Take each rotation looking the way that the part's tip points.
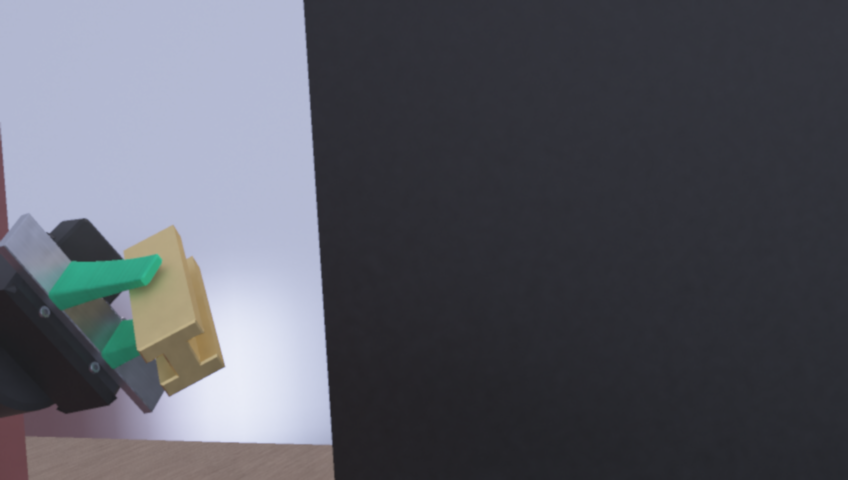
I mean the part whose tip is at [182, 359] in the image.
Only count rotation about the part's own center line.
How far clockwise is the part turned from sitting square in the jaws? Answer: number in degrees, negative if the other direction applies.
-6.4
